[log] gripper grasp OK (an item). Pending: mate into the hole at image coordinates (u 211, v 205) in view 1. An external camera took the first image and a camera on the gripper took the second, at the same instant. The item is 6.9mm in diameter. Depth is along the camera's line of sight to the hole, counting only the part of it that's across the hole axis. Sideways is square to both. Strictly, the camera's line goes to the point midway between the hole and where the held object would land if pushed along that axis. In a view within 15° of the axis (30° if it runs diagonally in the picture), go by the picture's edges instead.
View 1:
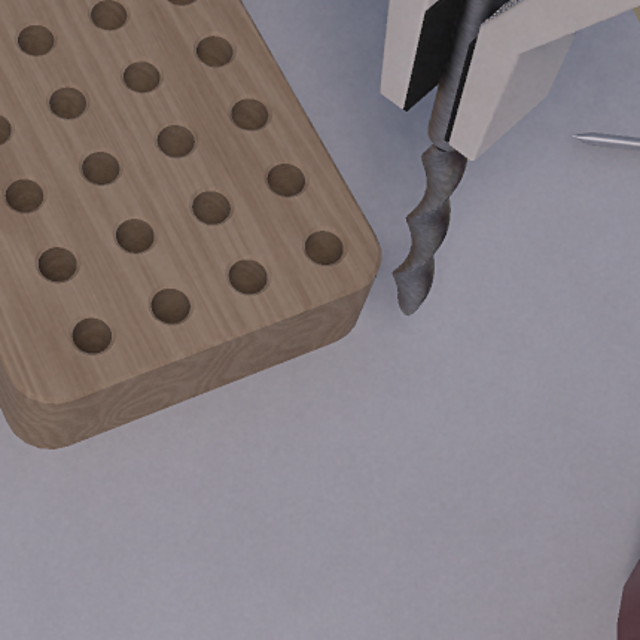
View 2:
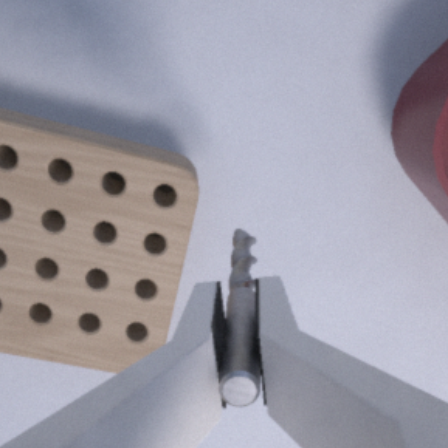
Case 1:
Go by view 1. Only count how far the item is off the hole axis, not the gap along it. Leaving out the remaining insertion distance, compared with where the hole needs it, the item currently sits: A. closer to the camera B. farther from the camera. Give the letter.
A

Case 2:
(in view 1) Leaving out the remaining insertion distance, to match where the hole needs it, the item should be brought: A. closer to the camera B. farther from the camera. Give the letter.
B

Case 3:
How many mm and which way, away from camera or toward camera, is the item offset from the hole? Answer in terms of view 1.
19.2 mm toward the camera.

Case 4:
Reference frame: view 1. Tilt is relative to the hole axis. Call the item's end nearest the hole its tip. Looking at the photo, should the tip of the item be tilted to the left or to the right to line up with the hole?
To the left.

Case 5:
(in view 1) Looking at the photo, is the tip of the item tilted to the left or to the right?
To the right.

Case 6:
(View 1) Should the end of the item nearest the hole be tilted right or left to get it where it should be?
left

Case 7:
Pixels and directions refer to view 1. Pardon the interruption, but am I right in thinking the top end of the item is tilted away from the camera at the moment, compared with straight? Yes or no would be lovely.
Yes

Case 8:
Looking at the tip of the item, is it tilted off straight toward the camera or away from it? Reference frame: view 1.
Toward

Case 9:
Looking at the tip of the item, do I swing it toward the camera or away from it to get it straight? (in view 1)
Away

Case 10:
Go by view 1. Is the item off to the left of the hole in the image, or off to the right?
It's off to the right.

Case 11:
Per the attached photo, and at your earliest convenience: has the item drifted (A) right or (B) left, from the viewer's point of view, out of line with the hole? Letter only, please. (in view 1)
A

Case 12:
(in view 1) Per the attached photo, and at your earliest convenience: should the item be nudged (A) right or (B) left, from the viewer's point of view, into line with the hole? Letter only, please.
B
